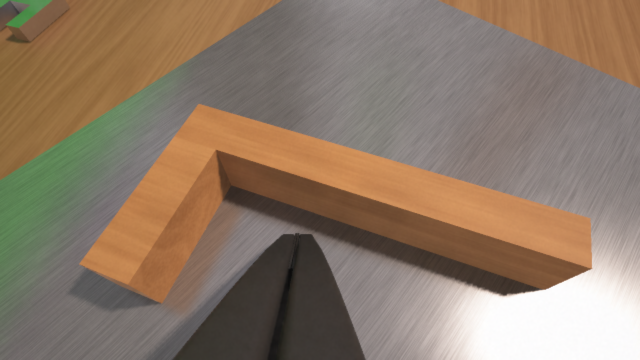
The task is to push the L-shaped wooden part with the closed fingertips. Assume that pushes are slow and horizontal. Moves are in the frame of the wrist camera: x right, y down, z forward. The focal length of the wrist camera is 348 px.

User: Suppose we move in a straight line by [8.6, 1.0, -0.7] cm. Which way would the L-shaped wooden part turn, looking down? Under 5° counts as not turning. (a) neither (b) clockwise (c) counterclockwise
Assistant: a

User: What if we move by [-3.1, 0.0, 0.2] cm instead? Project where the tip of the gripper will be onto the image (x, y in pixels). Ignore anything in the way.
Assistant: [223, 243]
